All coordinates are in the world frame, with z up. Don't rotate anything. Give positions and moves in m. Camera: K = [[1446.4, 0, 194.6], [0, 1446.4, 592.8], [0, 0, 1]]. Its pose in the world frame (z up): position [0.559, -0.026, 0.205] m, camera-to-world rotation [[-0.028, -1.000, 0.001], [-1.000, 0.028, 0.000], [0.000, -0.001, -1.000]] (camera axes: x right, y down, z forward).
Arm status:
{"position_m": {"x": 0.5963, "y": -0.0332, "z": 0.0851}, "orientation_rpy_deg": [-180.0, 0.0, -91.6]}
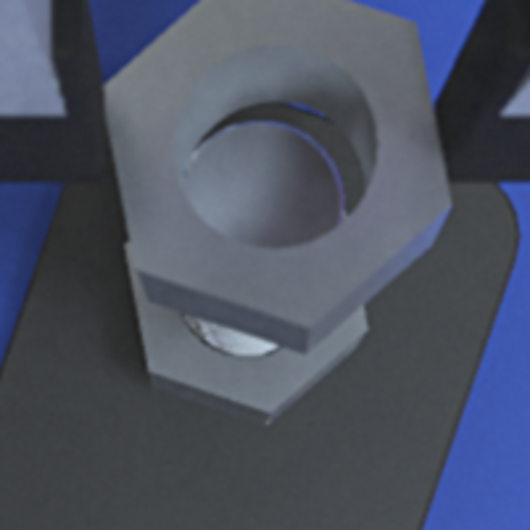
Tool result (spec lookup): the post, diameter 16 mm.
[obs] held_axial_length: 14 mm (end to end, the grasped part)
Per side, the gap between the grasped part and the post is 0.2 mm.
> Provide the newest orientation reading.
[-180.0, 0.0, -91.6]
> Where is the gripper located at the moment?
{"x": 0.5963, "y": -0.0332, "z": 0.0851}
